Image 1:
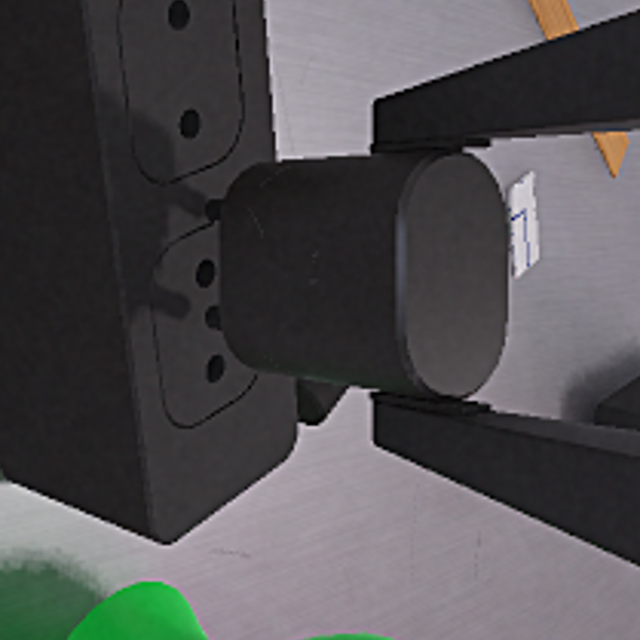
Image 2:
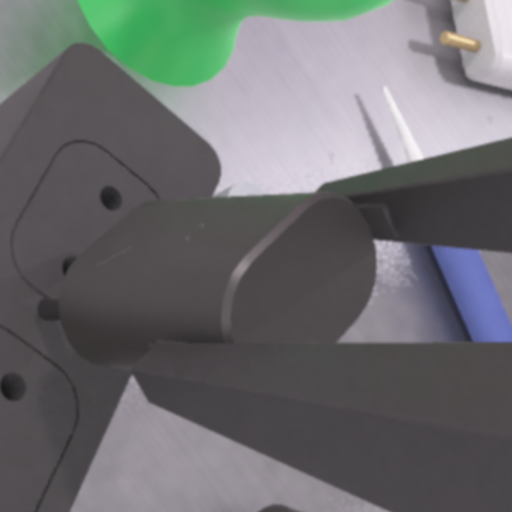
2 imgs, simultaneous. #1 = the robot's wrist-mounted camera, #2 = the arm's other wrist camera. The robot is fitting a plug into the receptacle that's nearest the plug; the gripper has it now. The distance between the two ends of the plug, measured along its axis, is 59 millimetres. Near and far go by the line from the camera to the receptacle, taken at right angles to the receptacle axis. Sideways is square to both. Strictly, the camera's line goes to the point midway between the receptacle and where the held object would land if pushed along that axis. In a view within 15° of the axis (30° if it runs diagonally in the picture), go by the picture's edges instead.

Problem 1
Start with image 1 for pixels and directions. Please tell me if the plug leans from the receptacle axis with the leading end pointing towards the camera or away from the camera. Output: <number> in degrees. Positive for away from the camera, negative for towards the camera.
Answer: +16

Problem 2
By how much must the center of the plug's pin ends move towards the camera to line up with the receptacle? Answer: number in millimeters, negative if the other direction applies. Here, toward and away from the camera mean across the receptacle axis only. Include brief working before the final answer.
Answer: Image 1: leading end at [213, 263], receptacle at [210, 321]
Image 2: leading end at [79, 279], receptacle at [92, 233]
Let g be the gap along the axis, d the offset away from image 1's camera, and s the offset downward in image 1
s ≈ -10.3 mm
In image 1 it looks -2.1 mm out along the axis: 0.78 g + 0.62 d + 0.02 s = -2.1
In image 2 it looks 6.4 mm across the axis (down is positive): -1.0 d + 0.02 s = 6.4
Solving: g = 2.8 mm, d = -6.6 mm
So: -6.6

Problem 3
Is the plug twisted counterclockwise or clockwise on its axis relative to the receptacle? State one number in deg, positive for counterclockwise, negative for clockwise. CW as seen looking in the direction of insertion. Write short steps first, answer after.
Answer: Across its leading end, its midline runs from [213, 328] to [213, 198]
Matched to the receptacle, that would run from [228, 325] to [197, 201]
So it's rolled about 17° clockwise
So: -17

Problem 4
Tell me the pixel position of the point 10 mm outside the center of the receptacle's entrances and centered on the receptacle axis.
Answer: [253, 332]

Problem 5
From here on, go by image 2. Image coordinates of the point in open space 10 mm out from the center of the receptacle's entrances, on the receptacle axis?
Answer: [120, 217]

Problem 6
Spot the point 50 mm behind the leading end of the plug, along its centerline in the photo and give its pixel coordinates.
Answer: [263, 287]

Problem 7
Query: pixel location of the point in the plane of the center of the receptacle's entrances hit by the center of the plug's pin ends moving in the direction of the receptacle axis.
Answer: [72, 282]

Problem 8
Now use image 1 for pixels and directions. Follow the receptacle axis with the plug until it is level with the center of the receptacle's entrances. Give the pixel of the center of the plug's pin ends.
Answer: [201, 261]

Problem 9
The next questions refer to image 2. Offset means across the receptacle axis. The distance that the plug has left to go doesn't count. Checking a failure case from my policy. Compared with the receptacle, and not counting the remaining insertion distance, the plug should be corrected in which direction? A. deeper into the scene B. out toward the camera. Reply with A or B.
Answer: A

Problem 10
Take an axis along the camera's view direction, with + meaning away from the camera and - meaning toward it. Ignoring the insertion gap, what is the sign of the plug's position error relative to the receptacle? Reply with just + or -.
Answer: -
